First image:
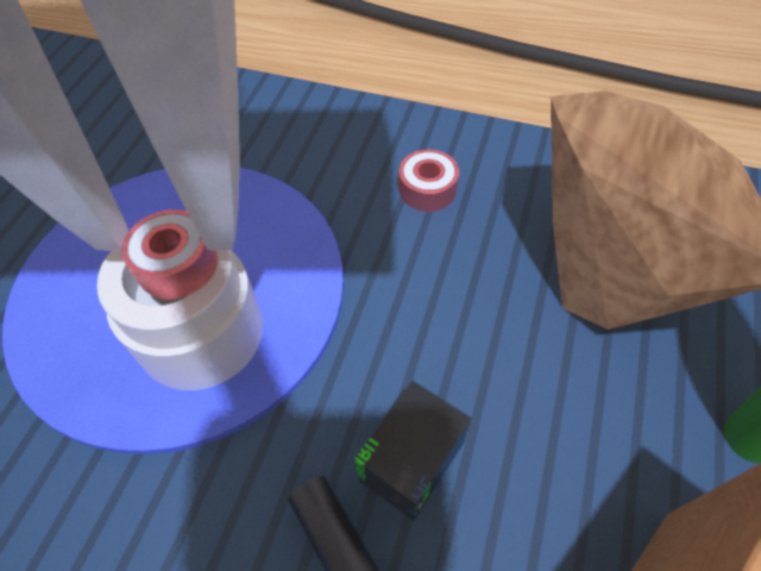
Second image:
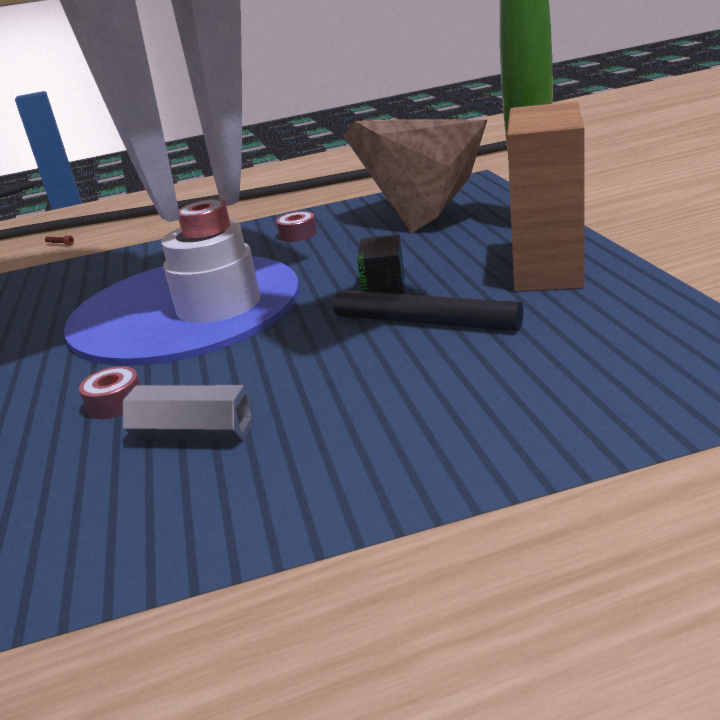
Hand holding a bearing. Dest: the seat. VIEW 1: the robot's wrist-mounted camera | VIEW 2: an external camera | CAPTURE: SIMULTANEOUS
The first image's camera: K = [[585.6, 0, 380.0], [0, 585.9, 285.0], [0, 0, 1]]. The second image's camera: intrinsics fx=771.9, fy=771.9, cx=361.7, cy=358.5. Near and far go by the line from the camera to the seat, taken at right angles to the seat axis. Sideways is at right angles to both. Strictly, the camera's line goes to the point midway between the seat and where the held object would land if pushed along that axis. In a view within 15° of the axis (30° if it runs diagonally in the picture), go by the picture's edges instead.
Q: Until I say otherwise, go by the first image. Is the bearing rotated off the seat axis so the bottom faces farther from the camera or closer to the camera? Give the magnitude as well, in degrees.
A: 1° closer

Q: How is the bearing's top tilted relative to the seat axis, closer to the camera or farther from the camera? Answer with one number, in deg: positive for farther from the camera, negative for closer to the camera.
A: 1

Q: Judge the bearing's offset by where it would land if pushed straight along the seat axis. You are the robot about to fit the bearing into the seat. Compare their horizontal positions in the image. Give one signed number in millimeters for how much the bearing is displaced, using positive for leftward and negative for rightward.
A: -3.7 mm
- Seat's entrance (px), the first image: x=164, y=270
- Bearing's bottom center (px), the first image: x=177, y=265
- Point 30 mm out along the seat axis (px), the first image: x=120, y=195
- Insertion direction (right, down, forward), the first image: [0.02, 0.54, 0.84]
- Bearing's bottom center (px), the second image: x=206, y=229
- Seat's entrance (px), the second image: x=201, y=233
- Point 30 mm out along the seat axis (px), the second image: x=184, y=167
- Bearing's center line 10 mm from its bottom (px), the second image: x=201, y=207
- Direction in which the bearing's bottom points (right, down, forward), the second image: [0.16, 0.87, 0.46]
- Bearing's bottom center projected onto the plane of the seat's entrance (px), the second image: x=207, y=230
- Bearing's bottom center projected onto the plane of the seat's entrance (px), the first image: x=178, y=266
